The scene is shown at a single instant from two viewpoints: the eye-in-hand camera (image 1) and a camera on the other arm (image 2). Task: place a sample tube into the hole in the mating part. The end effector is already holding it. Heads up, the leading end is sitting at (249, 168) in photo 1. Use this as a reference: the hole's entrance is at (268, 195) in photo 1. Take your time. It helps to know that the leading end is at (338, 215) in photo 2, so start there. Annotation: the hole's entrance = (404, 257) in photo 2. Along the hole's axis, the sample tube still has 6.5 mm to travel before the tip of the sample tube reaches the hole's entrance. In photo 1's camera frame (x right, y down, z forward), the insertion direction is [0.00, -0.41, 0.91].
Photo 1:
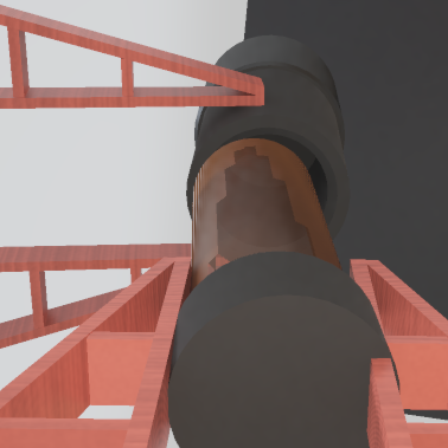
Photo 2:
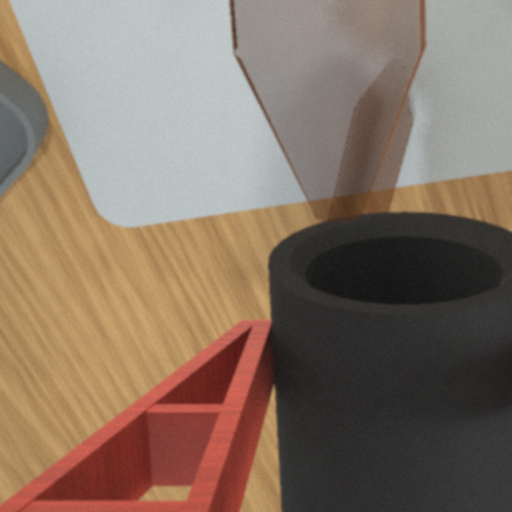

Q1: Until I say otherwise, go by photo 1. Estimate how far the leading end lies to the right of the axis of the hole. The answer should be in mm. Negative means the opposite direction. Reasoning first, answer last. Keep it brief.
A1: Leading end at (249, 168), hole at (268, 195)
Gap along the axis ≈ 6.5 mm
Pushed straight in, it lands at (249, 158)
Its miss has a component of 20.1 px to the left
Scale that way ≈ 5.23 px/mm
Offset = 20.1 / 5.23 = 3.8 mm
=> -3.8

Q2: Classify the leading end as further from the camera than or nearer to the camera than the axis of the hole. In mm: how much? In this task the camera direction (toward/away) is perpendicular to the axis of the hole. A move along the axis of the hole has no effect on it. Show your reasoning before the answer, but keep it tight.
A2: Photo 1: leading end at (249, 168), hole at (268, 195)
Photo 2: leading end at (338, 215), hole at (404, 257)
Let g be the gap along the axis, d the offset away from photo 1's camera, and s the offset to the right in photo 1
s ≈ -3.8 mm
In photo 1 it looks -4.9 mm out along the axis: 0.32 g + 0.95 d + 0.03 s = -4.9
In photo 2 it looks 4.7 mm out along the axis: 0.93 g - 0.02 d + 0.37 s = 4.7
Solving: g = 6.4 mm, d = -7.2 mm
=> 7.2 mm nearer

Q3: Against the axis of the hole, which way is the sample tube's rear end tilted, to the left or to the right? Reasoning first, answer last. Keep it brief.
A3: Leading end at (249, 168)
50 mm back along its center line: (263, 263)
If it were straight, that would be at (240, 272)
The difference has a component of 22.5 px to the right
At about 7.14 px/mm, that's 22.5 / 7.14 = 3.2 mm
Its rear end leans asin(3.2 / 50) = 4° that way, so its leading end points to the left
=> Right

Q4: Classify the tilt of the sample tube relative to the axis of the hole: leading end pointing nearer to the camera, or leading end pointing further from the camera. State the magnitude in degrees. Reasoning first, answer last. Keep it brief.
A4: If it were straight, the sample tube would be seen about 17° from end-on
It's seen about 16° from end-on
Its rear end leans 17 - 16 = 1° nearer to the camera, so its leading end points further from the camera
=> 1° further
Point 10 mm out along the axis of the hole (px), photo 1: (267, 212)
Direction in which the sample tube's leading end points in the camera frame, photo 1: [-0.07, -0.38, 0.92]
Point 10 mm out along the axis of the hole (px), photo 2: (404, 175)
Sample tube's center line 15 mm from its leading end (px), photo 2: (331, 79)
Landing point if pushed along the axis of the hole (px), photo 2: (339, 269)
